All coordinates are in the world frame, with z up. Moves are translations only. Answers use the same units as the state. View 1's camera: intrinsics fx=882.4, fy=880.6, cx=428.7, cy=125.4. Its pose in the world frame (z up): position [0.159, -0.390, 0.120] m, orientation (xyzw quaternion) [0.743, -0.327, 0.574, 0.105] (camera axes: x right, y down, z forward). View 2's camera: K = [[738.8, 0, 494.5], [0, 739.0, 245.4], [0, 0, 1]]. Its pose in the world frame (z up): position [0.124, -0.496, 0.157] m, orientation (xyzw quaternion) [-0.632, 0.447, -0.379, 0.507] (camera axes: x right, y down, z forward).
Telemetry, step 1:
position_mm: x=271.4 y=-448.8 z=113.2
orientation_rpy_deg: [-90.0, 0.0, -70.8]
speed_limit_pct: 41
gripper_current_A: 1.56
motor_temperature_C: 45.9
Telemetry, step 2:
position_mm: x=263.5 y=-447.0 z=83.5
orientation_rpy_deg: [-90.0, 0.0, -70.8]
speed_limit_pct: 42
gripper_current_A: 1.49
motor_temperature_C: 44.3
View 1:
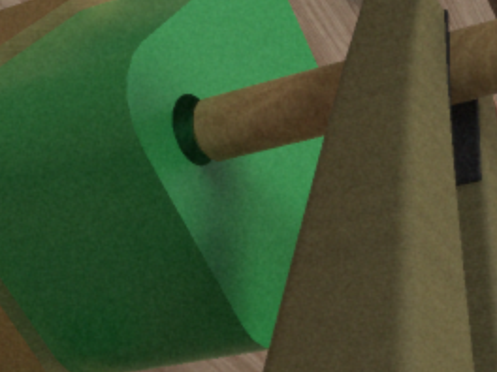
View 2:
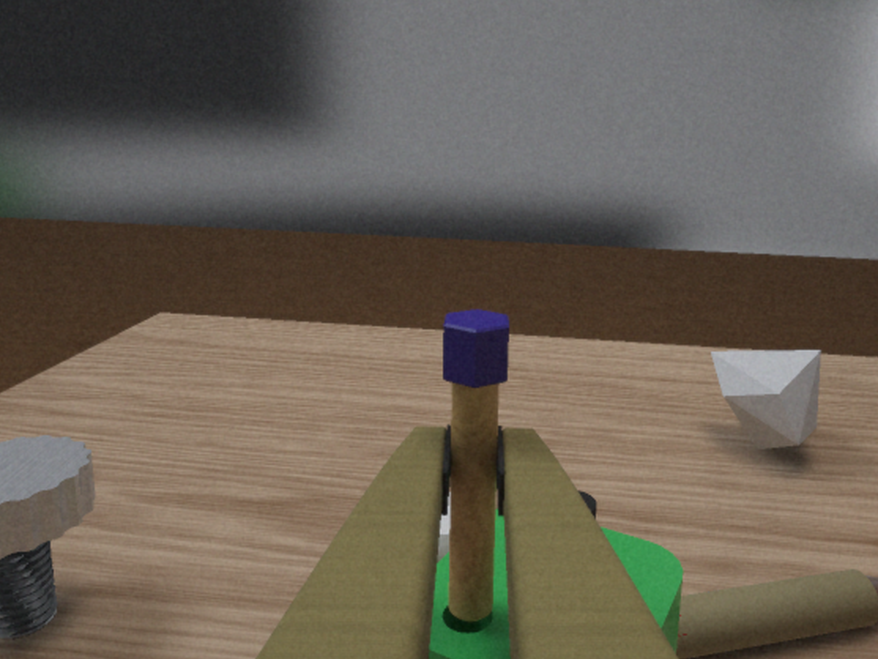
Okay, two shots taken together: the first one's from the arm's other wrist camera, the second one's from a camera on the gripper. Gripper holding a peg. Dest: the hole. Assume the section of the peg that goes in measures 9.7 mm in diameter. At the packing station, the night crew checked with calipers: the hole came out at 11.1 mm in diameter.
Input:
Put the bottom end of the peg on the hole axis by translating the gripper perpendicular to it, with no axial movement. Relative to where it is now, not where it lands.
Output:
x=0.1 y=0.7 z=0.0
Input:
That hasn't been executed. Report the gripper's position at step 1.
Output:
x=271.4 y=-448.8 z=113.2
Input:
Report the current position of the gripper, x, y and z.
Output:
x=263.5 y=-447.0 z=83.5
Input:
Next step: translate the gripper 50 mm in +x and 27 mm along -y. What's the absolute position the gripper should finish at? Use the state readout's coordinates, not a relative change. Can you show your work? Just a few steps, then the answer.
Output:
Now at x=263.5 y=-447.0 z=83.5
Move by x=50.0 y=-27.0 z=0.0
x: 263.5 + 50.0 = 313.5
y: -447.0 - 27.0 = -474.0
z: 83.5 + 0.0 = 83.5
Answer: x=313.5 y=-474.0 z=83.5
